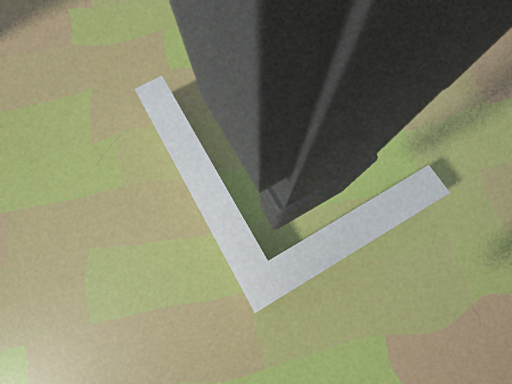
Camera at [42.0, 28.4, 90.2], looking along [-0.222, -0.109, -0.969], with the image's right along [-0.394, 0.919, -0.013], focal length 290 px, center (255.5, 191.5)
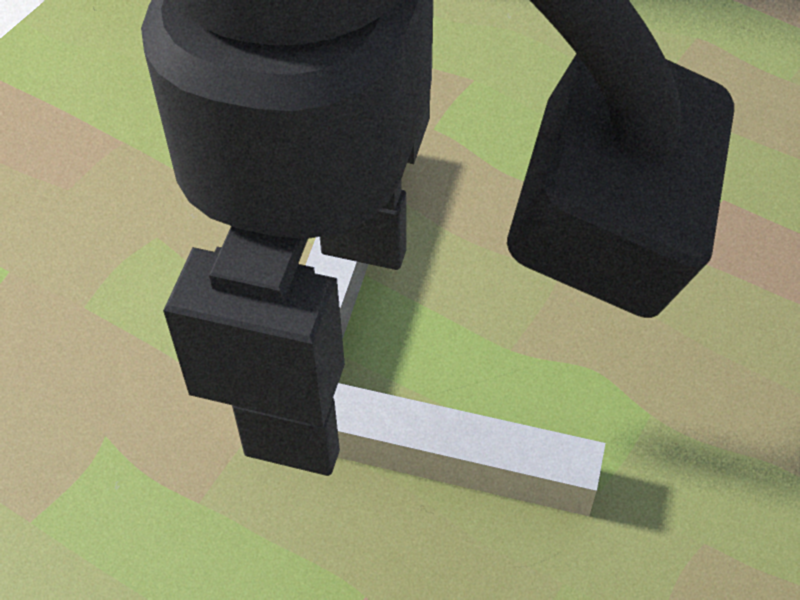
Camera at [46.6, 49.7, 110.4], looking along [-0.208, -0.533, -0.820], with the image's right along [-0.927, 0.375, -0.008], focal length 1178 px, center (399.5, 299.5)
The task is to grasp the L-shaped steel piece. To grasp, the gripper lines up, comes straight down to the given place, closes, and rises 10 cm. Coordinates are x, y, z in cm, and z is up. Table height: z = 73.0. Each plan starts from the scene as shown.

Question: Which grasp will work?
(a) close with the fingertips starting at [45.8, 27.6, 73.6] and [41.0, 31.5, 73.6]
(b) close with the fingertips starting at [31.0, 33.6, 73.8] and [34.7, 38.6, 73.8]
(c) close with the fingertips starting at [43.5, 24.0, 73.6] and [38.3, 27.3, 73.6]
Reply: (c)

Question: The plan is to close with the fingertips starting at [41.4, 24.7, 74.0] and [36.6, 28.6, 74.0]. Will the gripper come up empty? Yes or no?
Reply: No

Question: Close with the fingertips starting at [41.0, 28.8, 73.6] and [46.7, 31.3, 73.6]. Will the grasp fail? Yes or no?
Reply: Yes

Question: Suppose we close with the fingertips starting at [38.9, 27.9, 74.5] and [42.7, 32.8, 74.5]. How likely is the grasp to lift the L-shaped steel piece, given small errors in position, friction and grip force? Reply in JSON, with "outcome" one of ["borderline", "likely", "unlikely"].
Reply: {"outcome": "borderline"}
